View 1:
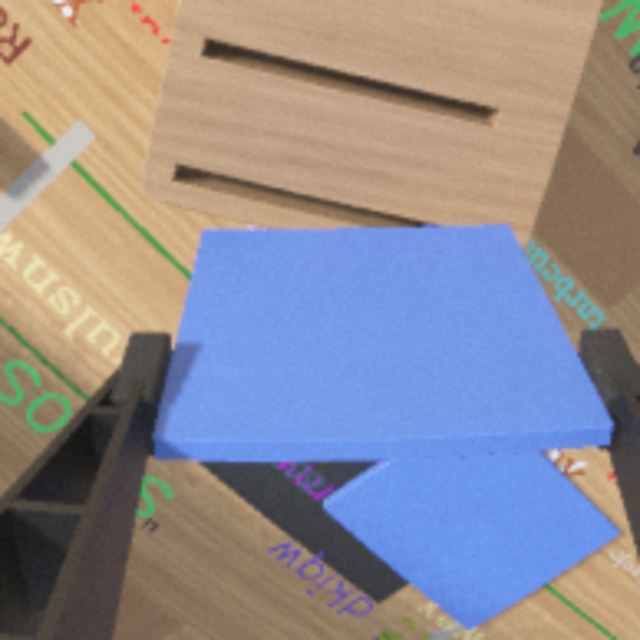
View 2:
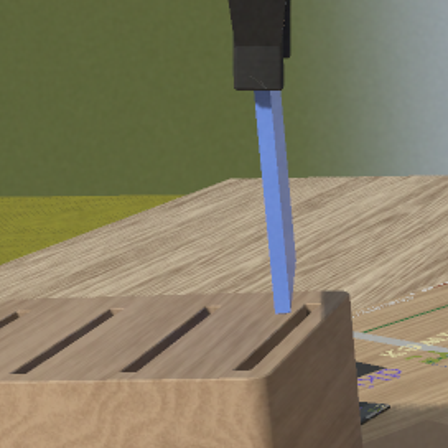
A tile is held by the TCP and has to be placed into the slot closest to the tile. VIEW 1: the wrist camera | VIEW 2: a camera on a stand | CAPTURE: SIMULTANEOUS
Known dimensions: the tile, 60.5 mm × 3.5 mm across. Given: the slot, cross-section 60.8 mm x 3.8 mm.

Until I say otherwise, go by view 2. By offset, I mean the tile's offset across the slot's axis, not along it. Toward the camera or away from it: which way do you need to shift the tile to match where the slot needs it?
Toward

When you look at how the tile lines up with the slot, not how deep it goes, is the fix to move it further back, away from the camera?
No
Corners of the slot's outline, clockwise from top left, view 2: (233, 370), (305, 303), (319, 303), (250, 369)
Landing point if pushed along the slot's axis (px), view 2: (290, 326)
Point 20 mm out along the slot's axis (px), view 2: (272, 252)
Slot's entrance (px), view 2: (280, 334)

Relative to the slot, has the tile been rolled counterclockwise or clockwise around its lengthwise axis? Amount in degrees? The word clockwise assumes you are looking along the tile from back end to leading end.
14.4 degrees counterclockwise
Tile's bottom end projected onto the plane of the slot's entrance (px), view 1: (354, 217)
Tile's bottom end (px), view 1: (356, 235)
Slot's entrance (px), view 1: (319, 207)
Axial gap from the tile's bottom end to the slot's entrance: 10.0 mm
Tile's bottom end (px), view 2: (286, 285)
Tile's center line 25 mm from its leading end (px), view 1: (364, 290)
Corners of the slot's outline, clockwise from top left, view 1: (177, 164), (463, 230), (457, 247), (173, 181)

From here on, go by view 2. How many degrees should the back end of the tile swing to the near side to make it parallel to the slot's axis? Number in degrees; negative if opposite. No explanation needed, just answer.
0.6
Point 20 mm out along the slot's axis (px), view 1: (320, 245)

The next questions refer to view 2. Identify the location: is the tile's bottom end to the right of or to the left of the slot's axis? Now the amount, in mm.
2.6 mm right
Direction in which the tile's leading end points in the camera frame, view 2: [0.08, 0.97, 0.23]

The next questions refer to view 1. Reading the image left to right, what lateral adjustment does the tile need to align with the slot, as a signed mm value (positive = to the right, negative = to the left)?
-7.2 mm

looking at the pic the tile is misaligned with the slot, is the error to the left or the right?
to the right

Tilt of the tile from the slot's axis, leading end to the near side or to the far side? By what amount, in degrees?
0.1 degrees to the near side
